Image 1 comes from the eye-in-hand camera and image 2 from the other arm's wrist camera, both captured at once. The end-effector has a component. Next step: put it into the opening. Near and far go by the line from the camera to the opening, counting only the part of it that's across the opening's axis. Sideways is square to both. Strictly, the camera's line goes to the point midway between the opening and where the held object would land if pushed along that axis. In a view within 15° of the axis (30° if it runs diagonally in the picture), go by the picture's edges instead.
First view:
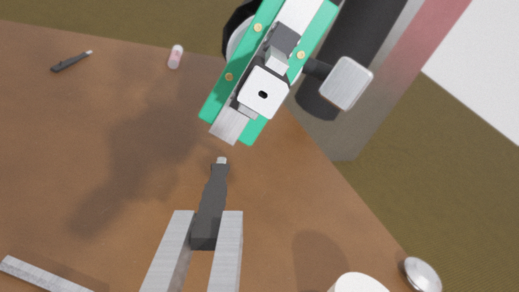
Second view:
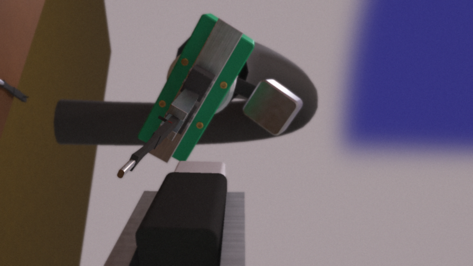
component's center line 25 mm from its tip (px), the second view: [146, 148]
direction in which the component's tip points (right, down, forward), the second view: [-0.14, 0.33, -0.93]
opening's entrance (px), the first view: [262, 94]
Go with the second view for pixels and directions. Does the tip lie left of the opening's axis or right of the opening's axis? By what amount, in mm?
26 mm left
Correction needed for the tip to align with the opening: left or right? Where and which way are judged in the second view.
right
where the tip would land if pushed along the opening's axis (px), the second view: [110, 185]
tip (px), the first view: [221, 159]
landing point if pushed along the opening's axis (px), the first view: [223, 152]
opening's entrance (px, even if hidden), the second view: [202, 184]
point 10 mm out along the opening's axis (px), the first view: [262, 99]
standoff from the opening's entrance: 9 mm
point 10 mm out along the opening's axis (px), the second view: [206, 171]
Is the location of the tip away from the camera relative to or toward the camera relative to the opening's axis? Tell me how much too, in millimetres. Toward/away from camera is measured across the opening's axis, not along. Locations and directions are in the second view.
17 mm away
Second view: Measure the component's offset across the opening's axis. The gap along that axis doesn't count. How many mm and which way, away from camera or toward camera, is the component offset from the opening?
17 mm away from the camera.
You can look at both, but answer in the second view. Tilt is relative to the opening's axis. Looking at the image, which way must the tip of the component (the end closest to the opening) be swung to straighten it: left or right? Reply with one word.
right
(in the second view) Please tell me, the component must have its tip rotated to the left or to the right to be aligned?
To the right.
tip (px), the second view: [120, 174]
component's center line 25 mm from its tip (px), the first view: [217, 180]
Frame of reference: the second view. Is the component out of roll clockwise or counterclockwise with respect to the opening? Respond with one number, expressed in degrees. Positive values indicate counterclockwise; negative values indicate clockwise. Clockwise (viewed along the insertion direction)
29
